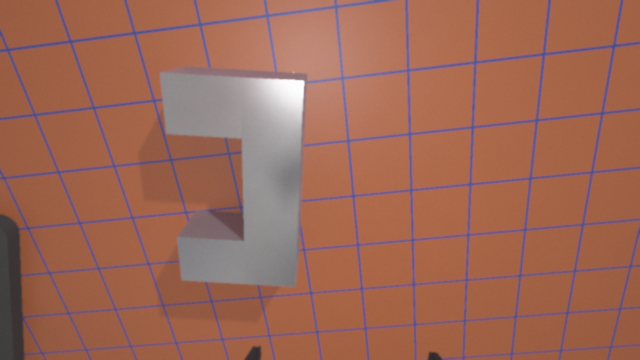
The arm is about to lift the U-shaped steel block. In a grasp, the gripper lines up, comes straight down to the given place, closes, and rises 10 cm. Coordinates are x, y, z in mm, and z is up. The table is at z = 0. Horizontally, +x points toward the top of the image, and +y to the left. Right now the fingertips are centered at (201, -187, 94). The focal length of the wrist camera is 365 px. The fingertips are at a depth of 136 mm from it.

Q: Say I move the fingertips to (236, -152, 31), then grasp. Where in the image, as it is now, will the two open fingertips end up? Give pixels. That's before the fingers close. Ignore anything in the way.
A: (207, 194) and (332, 197)

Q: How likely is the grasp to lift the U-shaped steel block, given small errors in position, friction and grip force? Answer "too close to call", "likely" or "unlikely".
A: too close to call
